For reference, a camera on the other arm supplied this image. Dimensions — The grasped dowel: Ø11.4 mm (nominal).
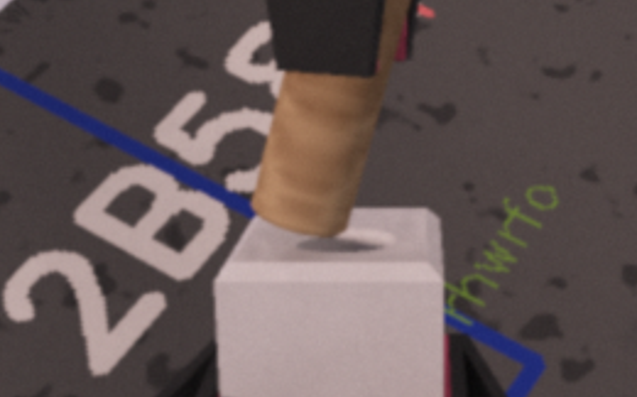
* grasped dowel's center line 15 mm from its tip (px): x=331, y=95
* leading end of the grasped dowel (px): x=298, y=221
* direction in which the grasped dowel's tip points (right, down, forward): [-0.28, 0.90, 0.33]
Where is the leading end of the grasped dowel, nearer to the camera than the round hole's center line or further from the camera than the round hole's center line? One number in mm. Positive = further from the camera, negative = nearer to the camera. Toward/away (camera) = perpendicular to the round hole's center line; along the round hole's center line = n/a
-6.2
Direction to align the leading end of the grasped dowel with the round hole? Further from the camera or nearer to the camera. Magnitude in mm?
further, 6.2 mm
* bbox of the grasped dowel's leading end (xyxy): [255, 205, 339, 237]
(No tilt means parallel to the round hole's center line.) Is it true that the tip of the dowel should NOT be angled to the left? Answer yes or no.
yes
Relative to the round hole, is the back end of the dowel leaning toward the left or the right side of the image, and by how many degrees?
Toward the right side, 15.9 degrees
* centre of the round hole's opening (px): x=342, y=239
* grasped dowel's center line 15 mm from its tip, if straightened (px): x=294, y=89
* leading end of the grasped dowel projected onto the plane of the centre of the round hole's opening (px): x=299, y=252
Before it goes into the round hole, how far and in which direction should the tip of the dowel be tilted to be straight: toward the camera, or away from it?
3.6° toward the camera
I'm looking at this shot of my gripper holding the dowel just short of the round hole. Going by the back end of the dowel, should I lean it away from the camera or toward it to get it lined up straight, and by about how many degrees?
Away from the camera, 3.6°
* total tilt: 16.3 degrees
